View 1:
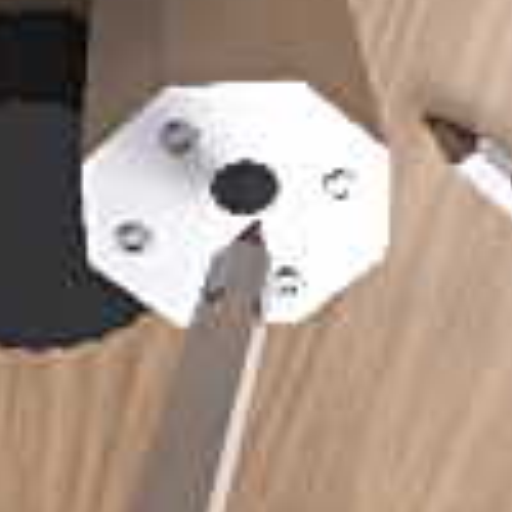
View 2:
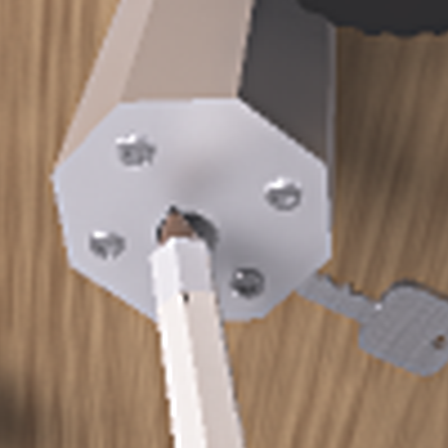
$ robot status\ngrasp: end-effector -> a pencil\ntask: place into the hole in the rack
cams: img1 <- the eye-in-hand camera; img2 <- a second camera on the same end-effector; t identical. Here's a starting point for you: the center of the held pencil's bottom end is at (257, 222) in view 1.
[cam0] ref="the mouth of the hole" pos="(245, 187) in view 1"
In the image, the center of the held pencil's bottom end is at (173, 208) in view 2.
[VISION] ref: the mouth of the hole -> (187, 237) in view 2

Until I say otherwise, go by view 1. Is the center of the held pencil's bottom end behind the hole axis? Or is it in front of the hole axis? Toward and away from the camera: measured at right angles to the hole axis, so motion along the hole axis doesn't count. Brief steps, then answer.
View 1: leading end at (257, 222), hole at (245, 187)
View 2: leading end at (173, 208), hole at (187, 237)
Let g be the gap along the axis, d the offset away from view 1's camera, and s the offset to the right in view 1
s ≈ 1.0 mm
In view 1 it looks 4.9 mm out along the axis: 0.62 g + 0.79 d = 4.9
In view 2 it looks -4.0 mm out along the axis: 0.61 g - 0.74 d + 0.27 s = -4.0
Solving: g = 0.3 mm, d = 6.0 mm
Answer: behind

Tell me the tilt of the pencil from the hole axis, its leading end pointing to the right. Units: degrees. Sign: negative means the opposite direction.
+12

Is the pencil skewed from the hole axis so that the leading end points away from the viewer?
yes

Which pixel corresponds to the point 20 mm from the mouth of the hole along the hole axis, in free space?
(256, 287)

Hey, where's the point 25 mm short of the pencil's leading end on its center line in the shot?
(226, 332)

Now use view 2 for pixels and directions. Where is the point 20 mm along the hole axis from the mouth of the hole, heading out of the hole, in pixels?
(170, 323)

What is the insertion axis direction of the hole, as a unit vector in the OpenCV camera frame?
[0.03, -0.50, 0.87]

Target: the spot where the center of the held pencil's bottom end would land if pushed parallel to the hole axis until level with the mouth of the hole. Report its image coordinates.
(173, 207)

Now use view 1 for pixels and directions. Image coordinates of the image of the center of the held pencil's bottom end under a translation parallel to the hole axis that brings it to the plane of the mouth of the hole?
(256, 221)
